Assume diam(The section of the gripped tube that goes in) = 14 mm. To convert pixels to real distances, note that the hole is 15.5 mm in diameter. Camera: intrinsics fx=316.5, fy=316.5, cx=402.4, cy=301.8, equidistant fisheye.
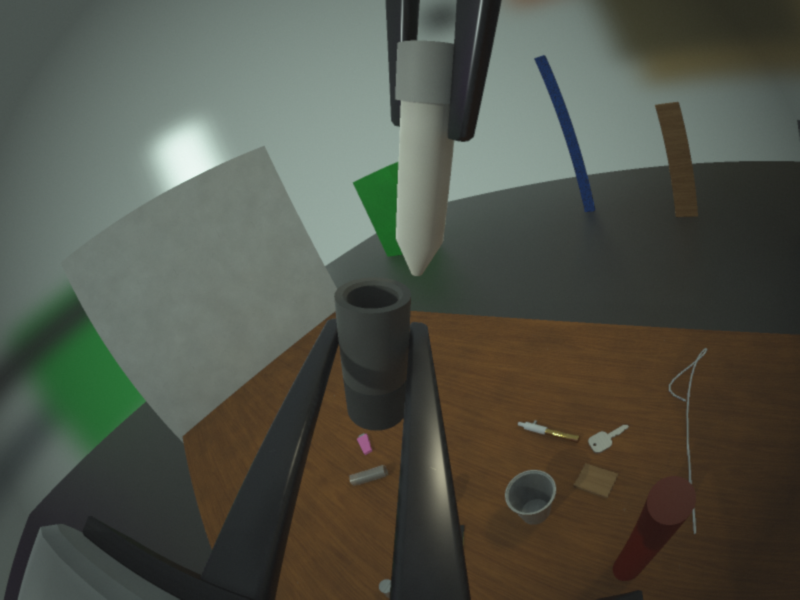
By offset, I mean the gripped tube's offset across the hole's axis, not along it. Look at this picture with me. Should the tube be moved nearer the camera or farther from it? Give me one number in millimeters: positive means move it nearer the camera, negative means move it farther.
+9.3 mm
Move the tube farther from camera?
No
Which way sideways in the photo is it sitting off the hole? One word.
right
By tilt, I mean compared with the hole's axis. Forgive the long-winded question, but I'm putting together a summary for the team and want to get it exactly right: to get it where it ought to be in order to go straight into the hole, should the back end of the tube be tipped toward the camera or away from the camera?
Away
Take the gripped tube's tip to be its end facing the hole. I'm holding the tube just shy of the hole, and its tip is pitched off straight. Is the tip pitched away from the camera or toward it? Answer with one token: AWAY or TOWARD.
AWAY
